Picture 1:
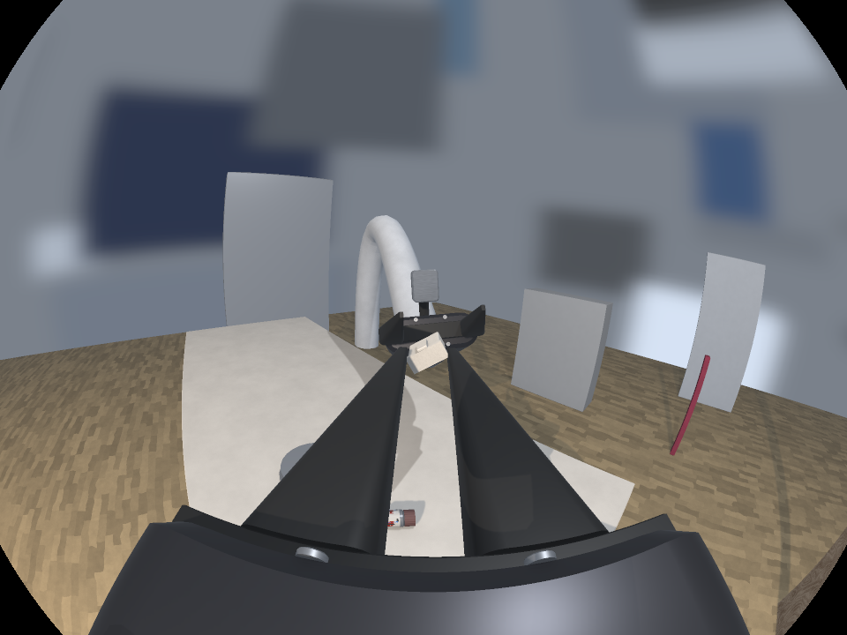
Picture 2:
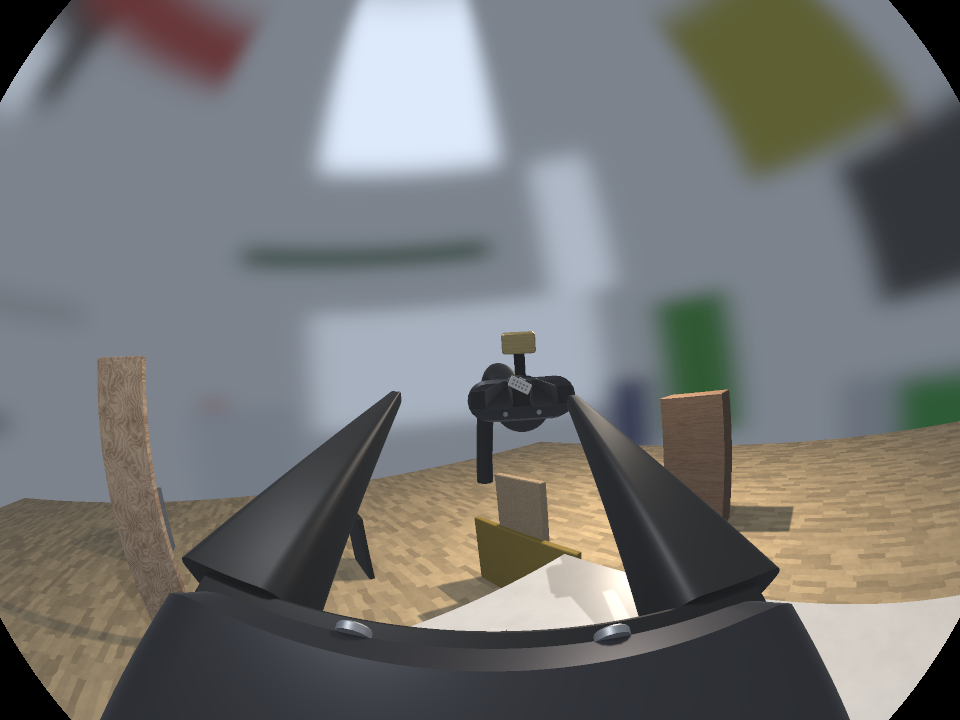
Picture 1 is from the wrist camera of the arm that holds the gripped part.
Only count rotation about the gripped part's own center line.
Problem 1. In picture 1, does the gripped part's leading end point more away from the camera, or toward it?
away

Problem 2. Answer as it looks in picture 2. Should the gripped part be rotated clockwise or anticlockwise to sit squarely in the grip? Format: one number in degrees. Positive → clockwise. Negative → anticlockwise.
-29.5

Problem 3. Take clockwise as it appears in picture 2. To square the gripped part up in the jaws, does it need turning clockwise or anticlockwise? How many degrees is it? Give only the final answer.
29.5 degrees anticlockwise

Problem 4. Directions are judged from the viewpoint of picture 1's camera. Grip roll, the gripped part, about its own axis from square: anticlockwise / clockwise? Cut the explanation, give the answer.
anticlockwise
